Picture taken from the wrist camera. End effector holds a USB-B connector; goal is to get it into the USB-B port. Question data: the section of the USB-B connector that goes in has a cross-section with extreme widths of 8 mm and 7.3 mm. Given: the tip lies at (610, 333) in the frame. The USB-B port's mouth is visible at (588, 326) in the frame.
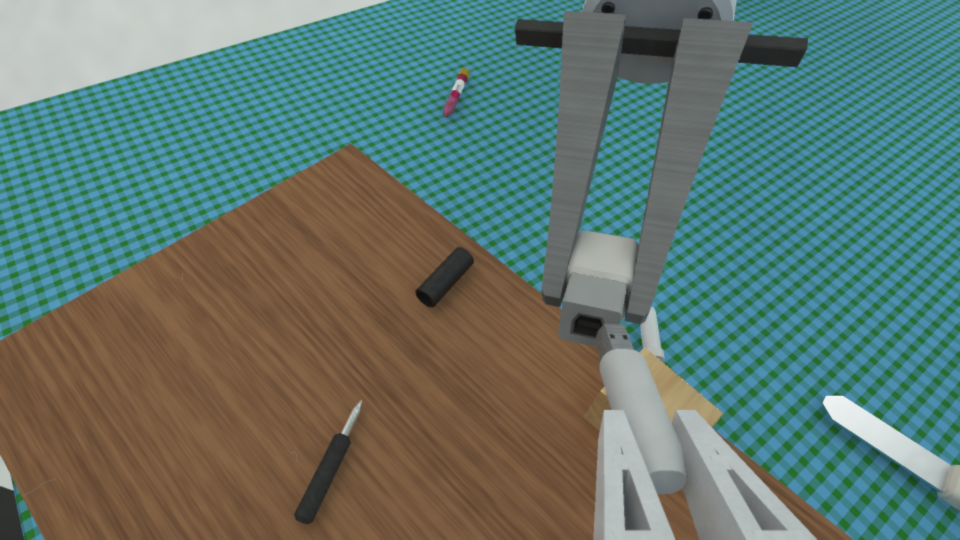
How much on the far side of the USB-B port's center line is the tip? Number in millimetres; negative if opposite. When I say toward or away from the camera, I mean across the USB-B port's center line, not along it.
-2.3
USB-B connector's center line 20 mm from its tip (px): (629, 385)
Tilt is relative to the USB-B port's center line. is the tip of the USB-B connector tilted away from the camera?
yes
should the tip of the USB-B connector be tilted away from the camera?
no
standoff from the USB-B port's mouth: 3.2 mm
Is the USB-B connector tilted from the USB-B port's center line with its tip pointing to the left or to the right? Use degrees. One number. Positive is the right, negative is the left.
-19
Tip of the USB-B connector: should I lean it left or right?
Right.
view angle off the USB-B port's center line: 46 deg
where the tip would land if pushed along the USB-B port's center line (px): (612, 325)
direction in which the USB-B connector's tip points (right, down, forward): [0.00, -0.54, 0.84]
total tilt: 21 deg
